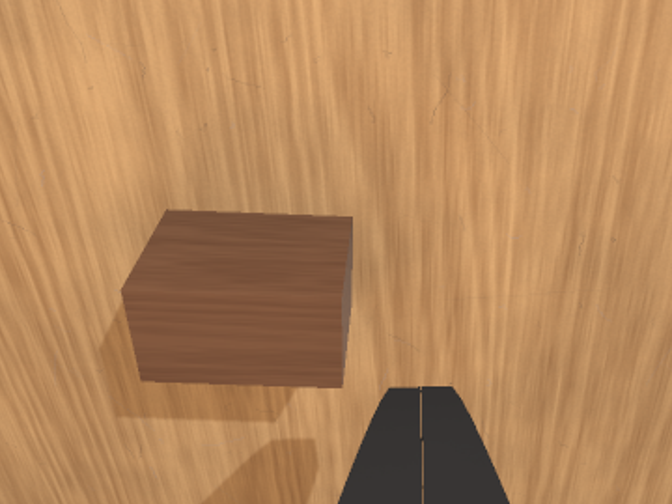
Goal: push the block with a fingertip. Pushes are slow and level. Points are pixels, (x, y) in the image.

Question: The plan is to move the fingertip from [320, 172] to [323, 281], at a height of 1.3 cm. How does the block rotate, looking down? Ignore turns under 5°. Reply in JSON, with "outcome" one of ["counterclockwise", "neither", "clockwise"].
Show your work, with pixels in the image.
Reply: In the image, it goes mostly down.
The center of mass is at [251, 295]. Projected to the push's height, it's at [254, 283].
The push's line passes right of the center of mass.
Pushing down, right of the center of mass, turns it clockwise.
Answer: {"outcome": "clockwise"}
